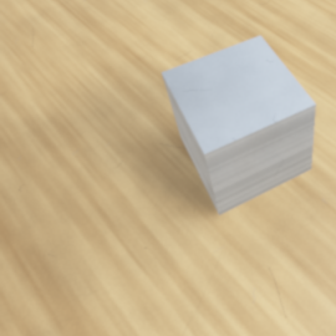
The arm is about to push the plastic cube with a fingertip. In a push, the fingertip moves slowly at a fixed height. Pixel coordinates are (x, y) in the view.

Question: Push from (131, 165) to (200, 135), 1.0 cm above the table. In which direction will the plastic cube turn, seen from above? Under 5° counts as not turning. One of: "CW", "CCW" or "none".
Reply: CW
